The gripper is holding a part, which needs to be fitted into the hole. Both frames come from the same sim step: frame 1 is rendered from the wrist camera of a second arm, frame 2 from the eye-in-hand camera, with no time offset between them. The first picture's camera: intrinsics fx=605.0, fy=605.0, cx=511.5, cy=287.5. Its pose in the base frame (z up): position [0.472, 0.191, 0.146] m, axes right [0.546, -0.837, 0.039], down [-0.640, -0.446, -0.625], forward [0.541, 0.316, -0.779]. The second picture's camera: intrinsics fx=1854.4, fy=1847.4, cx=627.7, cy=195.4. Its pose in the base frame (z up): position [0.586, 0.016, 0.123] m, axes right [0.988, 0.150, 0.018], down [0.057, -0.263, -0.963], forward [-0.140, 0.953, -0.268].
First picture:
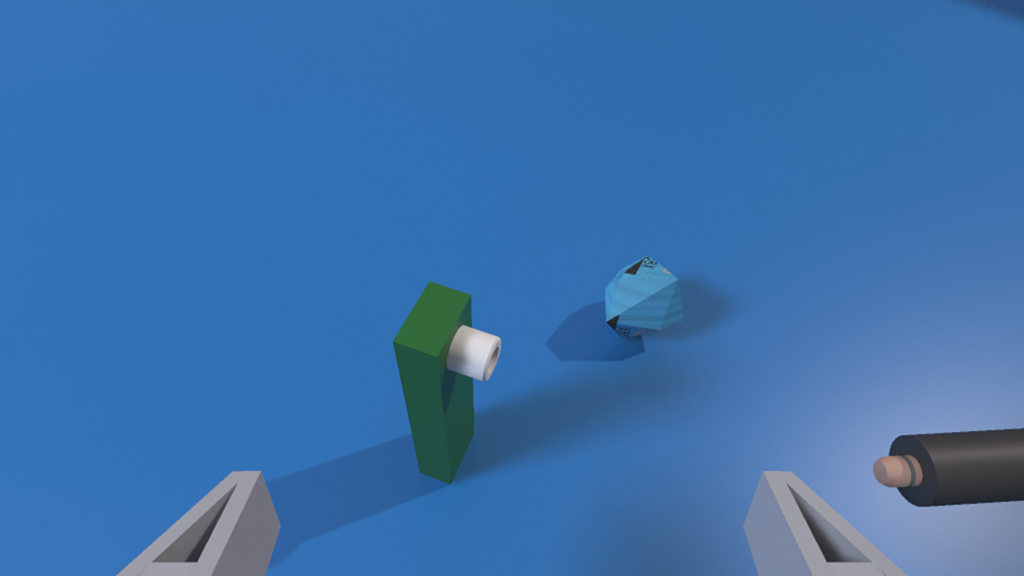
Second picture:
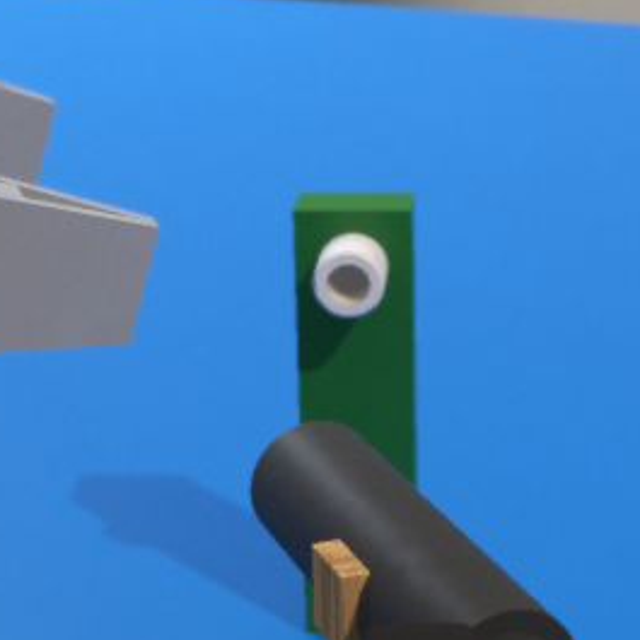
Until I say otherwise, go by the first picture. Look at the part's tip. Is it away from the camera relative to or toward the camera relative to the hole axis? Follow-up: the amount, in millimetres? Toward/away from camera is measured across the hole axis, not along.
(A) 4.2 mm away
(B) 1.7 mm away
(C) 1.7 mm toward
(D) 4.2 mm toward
D
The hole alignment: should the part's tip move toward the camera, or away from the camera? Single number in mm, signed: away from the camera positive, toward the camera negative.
4.2
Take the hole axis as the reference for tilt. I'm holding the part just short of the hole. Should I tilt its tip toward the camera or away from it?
Away from the camera.
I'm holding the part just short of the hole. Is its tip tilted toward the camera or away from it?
Toward the camera.
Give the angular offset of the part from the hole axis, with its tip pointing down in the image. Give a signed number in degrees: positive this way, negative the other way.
22
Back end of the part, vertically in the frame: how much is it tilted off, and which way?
22°, up
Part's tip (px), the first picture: [880, 472]
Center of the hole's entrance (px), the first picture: [493, 360]
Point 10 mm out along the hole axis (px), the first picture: [544, 377]
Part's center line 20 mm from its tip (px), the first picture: [1003, 464]
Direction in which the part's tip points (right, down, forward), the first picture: [-1.00, 0.05, -0.04]
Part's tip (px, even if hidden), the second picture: [294, 462]
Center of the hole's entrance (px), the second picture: [348, 285]
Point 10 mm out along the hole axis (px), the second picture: [341, 312]
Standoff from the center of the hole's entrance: 65.0 mm
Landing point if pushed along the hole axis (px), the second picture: [352, 243]
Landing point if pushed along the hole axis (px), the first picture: [495, 341]
